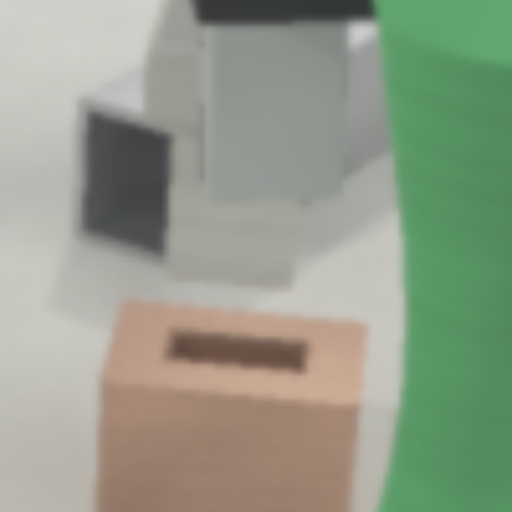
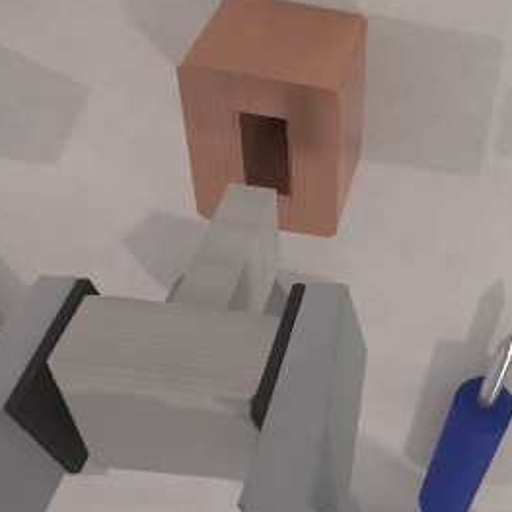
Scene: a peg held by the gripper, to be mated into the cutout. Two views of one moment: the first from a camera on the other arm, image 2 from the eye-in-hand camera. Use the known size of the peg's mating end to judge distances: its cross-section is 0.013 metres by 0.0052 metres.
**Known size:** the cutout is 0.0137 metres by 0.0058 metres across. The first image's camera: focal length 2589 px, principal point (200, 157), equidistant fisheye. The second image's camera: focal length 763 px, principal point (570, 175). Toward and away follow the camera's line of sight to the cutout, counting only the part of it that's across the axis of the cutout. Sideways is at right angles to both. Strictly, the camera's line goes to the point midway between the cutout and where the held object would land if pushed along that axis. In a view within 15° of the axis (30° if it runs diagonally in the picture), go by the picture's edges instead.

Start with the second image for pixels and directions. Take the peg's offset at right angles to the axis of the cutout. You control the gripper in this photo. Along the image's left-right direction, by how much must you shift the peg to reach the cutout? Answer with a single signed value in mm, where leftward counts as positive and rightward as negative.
+2.3 mm
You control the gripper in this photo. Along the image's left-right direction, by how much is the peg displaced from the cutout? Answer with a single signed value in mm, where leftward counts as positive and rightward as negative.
-2.3 mm
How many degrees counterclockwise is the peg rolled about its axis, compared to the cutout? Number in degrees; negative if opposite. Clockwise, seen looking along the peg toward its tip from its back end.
1
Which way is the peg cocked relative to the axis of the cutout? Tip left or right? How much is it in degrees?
0°
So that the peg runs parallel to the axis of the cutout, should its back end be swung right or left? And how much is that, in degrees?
0°
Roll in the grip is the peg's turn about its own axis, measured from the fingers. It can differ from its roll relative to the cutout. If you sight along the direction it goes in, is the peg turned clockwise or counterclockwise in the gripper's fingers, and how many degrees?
Clockwise, 10 degrees
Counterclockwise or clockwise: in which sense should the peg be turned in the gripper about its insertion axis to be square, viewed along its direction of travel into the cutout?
Counterclockwise
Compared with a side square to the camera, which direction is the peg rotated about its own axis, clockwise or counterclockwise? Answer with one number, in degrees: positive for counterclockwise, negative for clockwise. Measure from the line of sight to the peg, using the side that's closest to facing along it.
18
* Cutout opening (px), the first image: (237, 350)
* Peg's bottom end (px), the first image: (230, 276)
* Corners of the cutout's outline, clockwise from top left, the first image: (175, 332), (304, 344), (300, 369), (169, 357)
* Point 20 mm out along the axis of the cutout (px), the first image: (249, 176)
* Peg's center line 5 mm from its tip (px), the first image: (233, 232)
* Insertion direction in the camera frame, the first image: [-0.06, 0.92, 0.40]
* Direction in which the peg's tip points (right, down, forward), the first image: [-0.06, 0.92, 0.40]
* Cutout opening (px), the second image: (263, 159)
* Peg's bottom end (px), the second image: (258, 220)
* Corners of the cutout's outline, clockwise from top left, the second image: (237, 114), (285, 123), (288, 199), (243, 192)
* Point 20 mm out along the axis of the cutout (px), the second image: (210, 278)
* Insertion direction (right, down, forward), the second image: [0.00, -0.68, 0.74]
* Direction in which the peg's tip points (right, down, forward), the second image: [0.00, -0.68, 0.74]
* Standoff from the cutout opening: 9.6 mm
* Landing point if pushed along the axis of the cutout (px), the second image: (280, 168)
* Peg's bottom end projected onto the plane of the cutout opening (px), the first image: (224, 358)
